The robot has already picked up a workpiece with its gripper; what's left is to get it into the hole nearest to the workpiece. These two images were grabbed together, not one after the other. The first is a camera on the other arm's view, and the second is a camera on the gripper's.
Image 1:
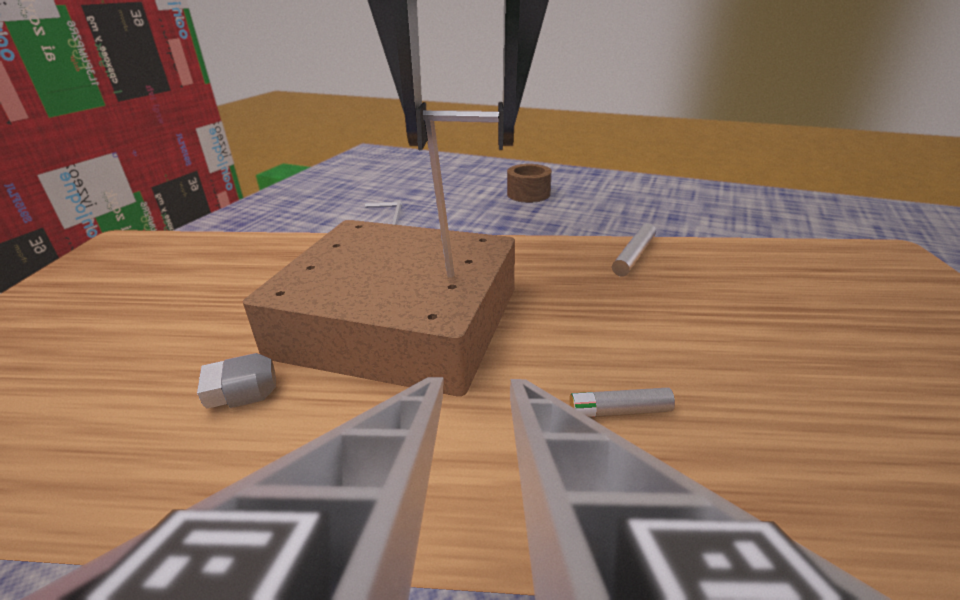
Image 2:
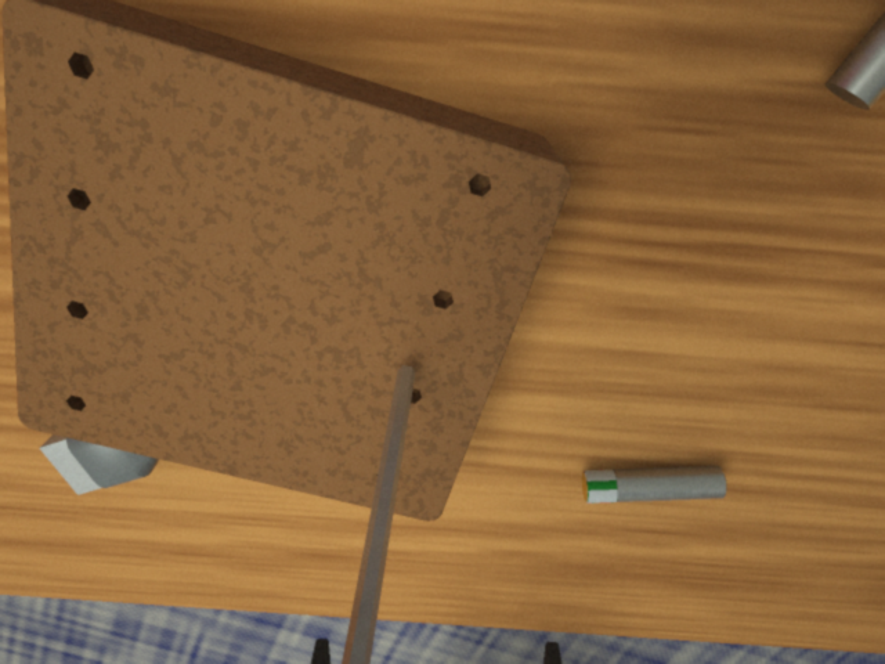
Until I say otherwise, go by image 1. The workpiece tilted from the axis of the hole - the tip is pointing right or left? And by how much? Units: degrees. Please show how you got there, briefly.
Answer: Tip at (450, 275)
50 mm back along its center line: (438, 188)
If it were straight, that would be at (444, 180)
The difference has a component of 6.5 px left
At about 2.22 px/mm, that's 6.5 / 2.22 = 2.9 mm
Its back end leans asin(2.9 / 50) = 3° that way, so its tip points right
So: right, 3°

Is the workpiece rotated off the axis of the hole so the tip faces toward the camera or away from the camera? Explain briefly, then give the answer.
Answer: If it were straight, the workpiece would be seen about 60° from end-on
It's seen about 51° from end-on
Its back end leans 60 - 51 = 9° toward the camera, so its tip points away from the camera
So: away

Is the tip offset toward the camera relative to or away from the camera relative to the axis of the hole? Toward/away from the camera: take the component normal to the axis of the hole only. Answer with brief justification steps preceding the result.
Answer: Image 1: tip at (450, 275), hole at (452, 286)
Image 2: tip at (406, 371), hole at (412, 395)
Let g be the gap along the axis, d the offset away from image 1's camera, and s the offset to the right in image 1
s ≈ -0.3 mm
In image 1 it looks 5.8 mm out along the axis: 0.86 g + 0.51 d = 5.8
In image 2 it looks -5.6 mm out along the axis: 0.55 g - 0.81 d - 0.17 s = -5.6
Solving: g = 1.9 mm, d = 8.2 mm
So: away
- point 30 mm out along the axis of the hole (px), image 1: (448, 231)
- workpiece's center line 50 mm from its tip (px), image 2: (374, 558)
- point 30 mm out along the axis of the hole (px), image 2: (402, 477)
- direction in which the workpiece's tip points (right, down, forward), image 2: [0.07, -0.60, 0.80]
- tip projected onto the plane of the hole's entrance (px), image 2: (407, 367)
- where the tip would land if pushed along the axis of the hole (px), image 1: (450, 278)

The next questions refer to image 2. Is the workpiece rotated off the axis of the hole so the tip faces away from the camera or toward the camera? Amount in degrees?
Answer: toward, 10°

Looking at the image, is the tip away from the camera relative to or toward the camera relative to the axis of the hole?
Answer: toward

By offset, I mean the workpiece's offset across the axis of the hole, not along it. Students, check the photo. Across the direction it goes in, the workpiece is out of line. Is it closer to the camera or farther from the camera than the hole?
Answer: Closer
